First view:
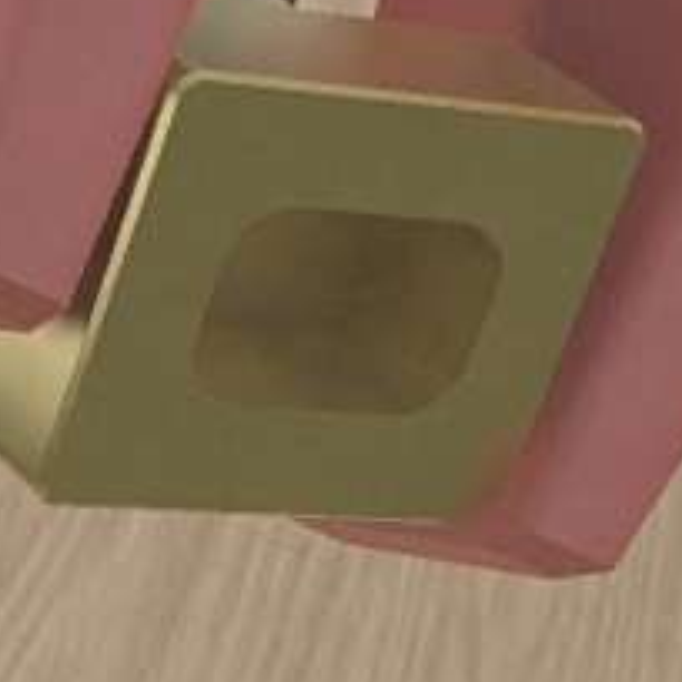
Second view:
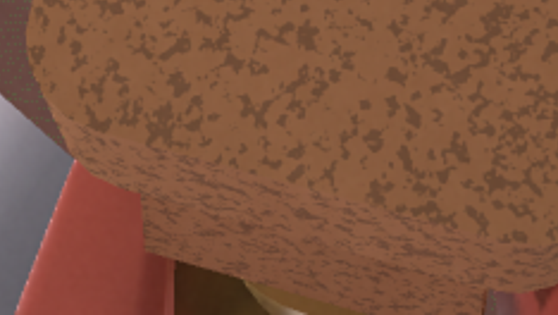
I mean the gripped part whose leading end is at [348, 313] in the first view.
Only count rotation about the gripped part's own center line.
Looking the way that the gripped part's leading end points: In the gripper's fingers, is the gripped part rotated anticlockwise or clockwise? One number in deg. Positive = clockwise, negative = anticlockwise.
17

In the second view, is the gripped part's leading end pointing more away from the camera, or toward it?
Away

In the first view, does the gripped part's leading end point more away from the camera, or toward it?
Toward

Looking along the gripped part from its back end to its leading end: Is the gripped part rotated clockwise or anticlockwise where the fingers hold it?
Clockwise

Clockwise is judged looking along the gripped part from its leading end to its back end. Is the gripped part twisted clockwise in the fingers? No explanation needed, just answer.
No
